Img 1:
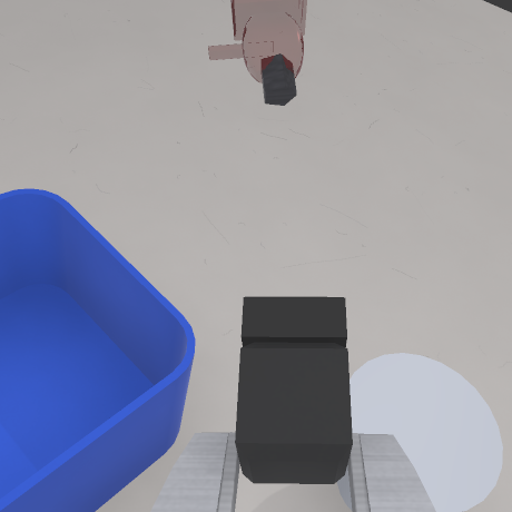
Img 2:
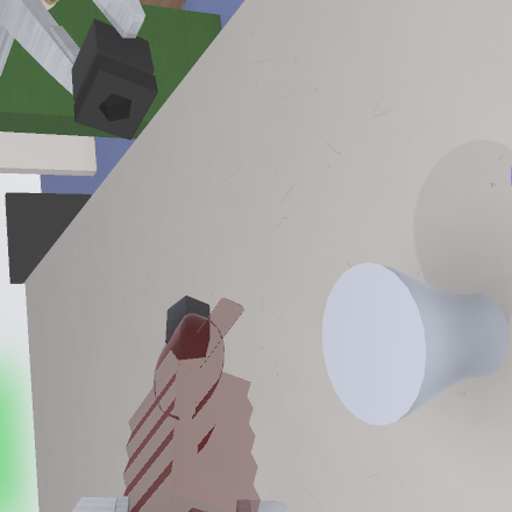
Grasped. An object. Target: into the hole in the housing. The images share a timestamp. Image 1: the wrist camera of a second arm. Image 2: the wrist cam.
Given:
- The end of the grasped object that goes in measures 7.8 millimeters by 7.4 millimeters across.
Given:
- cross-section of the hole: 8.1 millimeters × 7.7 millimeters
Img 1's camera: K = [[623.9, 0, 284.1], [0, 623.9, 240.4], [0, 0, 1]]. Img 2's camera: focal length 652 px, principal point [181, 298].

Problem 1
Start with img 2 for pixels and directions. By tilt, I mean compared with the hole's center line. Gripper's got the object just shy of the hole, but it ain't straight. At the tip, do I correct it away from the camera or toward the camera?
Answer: Toward
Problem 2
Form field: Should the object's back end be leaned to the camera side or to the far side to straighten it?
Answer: The back end should be leaned 13° to the far side.
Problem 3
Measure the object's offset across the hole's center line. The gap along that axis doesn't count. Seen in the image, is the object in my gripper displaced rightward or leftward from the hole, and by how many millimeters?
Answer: Rightward, 8.8 mm
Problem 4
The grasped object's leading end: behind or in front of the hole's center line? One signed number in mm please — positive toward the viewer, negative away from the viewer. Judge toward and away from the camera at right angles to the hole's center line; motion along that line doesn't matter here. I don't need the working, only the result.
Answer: -1.3
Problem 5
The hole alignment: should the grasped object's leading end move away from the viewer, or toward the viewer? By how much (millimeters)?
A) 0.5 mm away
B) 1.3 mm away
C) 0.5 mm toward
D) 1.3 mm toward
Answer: D
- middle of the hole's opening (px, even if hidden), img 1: [294, 318]
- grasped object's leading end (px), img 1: [279, 97]
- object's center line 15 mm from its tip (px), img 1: [272, 43]
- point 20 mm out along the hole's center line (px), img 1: [294, 219]
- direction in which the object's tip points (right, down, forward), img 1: [0.11, 0.93, -0.36]
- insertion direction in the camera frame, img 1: [-0.01, 0.82, -0.58]
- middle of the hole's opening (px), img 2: [116, 108]
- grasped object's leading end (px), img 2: [189, 311]
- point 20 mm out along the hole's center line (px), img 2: [122, 164]
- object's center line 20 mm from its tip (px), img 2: [187, 393]
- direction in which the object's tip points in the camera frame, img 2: [0.02, -0.65, 0.76]
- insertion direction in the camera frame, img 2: [-0.14, -0.79, 0.60]
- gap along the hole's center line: 61.0 mm
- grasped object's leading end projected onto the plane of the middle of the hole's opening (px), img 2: [153, 107]
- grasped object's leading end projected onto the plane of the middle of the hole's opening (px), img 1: [273, 341]
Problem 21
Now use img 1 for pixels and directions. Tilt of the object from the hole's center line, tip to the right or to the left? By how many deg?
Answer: 7° right
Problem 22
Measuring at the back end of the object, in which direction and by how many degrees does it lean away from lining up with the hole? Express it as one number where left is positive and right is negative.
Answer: +7°
